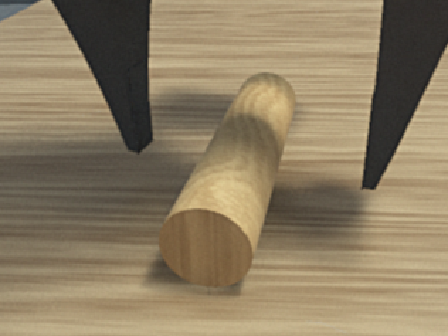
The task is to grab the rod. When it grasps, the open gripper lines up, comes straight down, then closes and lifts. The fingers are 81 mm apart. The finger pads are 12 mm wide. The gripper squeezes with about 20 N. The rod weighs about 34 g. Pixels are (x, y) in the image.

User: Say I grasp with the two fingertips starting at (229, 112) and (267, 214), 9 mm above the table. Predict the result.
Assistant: A finger hits the rod on the way in.
